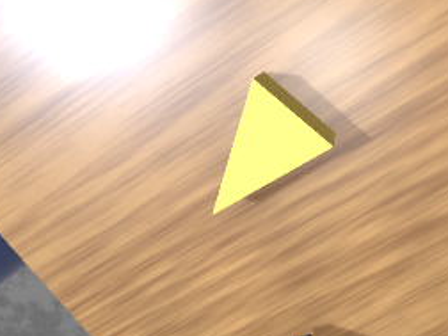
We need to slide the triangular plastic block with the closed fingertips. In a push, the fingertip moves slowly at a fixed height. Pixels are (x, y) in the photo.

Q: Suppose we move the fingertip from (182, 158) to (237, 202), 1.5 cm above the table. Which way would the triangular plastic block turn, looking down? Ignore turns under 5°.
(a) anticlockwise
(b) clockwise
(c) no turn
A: a

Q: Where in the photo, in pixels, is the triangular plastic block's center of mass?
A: (270, 141)

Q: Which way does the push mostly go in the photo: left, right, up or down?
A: right
